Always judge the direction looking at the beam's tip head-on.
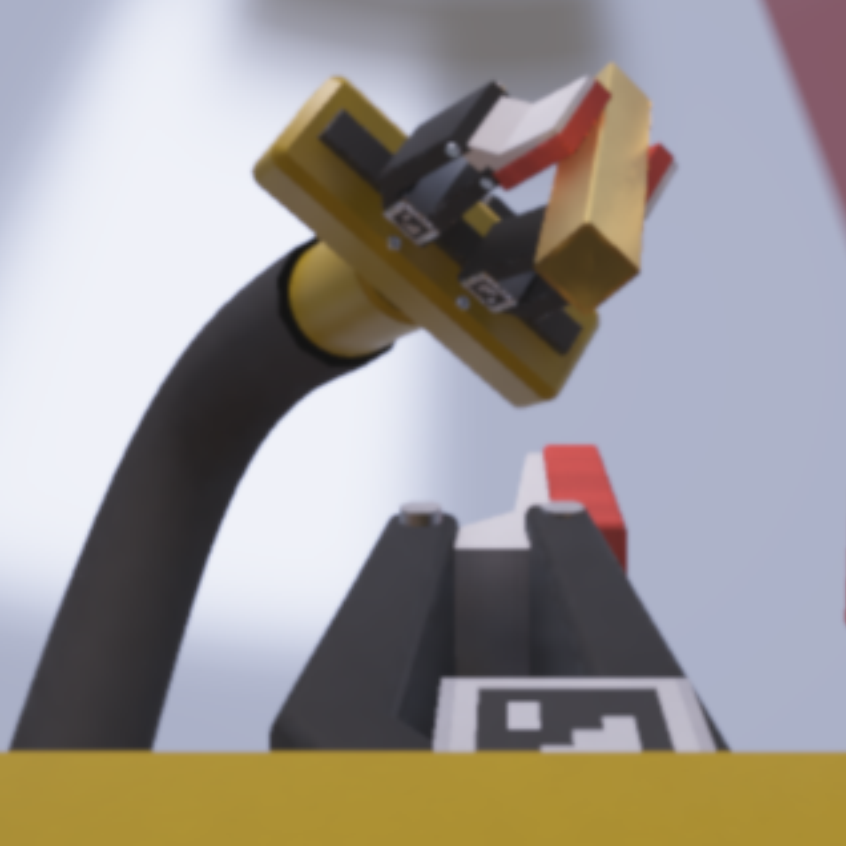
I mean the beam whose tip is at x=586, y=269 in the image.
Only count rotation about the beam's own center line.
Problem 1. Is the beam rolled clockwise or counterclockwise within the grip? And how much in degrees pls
0 deg
